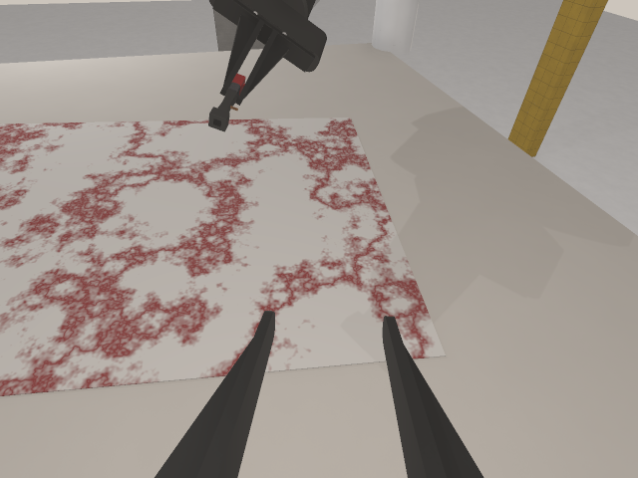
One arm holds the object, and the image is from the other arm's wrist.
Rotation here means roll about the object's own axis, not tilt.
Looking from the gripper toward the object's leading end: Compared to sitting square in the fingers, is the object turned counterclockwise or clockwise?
Clockwise
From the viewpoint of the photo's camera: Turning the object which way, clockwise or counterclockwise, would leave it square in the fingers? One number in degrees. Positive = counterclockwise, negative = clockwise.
-15
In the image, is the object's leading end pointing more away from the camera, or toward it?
Toward
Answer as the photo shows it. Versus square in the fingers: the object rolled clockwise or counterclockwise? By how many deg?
15° counterclockwise
